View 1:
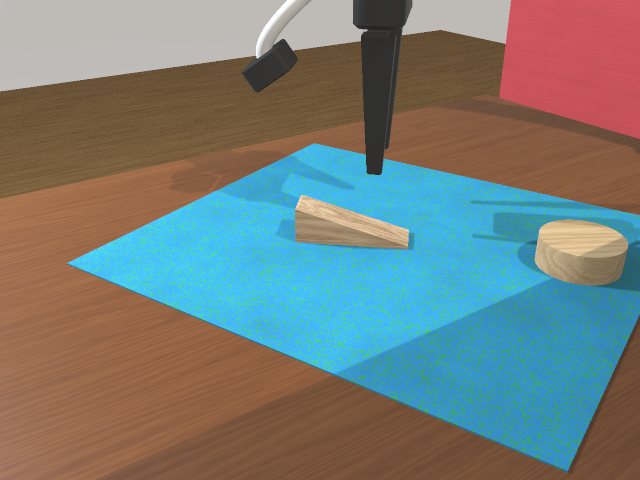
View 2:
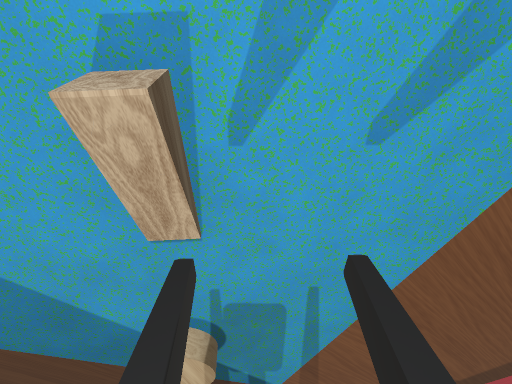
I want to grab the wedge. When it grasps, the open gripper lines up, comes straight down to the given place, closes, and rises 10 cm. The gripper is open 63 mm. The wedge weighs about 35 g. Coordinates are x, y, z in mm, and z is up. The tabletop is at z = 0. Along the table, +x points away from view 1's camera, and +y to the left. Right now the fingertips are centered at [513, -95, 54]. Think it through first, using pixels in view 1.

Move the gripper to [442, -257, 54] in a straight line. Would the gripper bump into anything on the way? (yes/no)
Path of the gripper's tip: [378, 160] to [576, 190]
Height above the table: 54 mm to 54 mm
Nothing is in the way.
Answer: no
